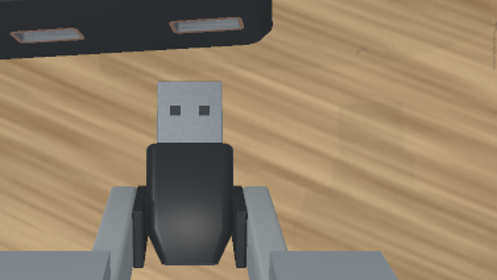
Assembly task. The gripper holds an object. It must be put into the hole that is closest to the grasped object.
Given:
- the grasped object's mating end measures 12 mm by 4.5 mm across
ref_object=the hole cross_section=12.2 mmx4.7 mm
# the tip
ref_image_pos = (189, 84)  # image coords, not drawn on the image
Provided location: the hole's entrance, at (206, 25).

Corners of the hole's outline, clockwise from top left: (172, 22), (237, 18), (240, 27), (177, 31)
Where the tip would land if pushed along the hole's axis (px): (189, 26)
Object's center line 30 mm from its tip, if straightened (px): (189, 244)
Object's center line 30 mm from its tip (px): (189, 244)
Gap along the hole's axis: 11.4 mm
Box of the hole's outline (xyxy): [172, 18, 240, 31]
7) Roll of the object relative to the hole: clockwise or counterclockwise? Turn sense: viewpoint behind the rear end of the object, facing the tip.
Clockwise
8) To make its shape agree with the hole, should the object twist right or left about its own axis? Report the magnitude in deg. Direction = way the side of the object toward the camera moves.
Left, 10°
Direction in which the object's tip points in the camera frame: [0.00, -0.98, 0.20]
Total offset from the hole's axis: 3.3 mm
